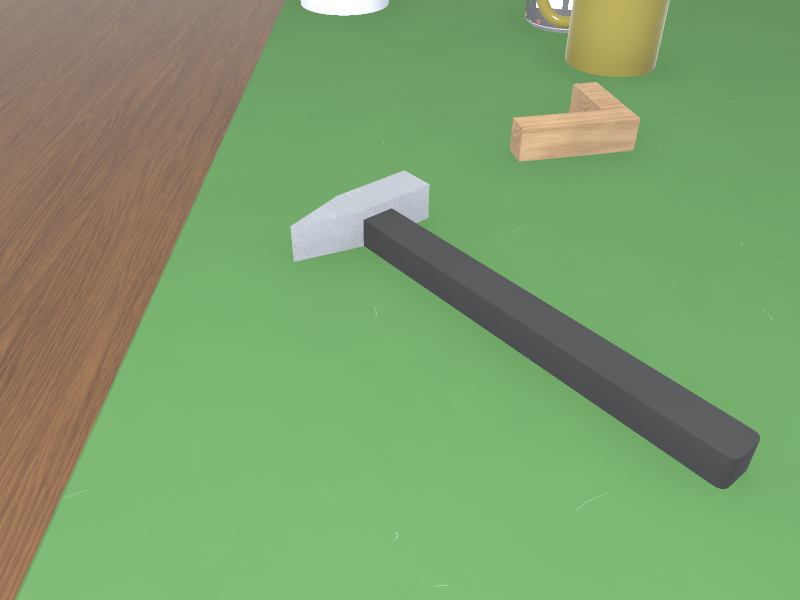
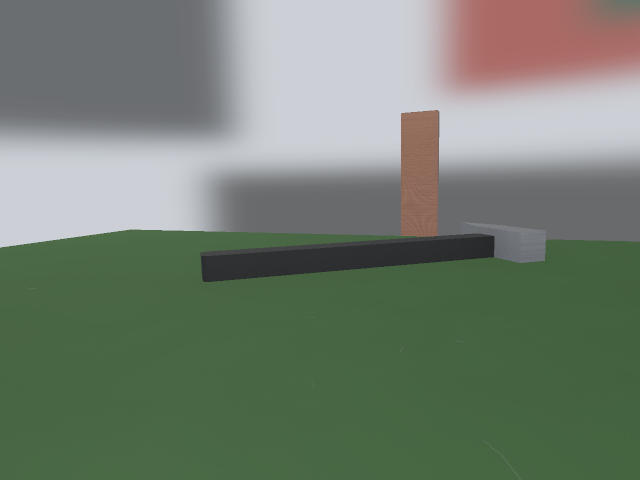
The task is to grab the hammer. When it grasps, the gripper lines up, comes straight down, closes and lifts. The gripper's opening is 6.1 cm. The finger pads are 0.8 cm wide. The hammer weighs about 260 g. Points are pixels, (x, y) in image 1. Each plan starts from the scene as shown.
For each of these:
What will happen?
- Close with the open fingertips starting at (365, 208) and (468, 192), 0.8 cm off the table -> A finger hits the hammer on the way in.
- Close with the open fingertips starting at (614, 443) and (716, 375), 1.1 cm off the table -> It swings in the fingers, since they grip too far from its center of mass.
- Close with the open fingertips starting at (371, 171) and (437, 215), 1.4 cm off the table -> It's held firmly, and lifts cleanly.
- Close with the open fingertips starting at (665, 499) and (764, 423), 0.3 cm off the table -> It swings in the fingers, since they grip too far from its center of mass.
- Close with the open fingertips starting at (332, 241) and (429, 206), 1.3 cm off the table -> It's held firmly, and lifts cleanly.
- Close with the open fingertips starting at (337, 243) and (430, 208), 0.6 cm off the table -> A finger hits the hammer on the way in.
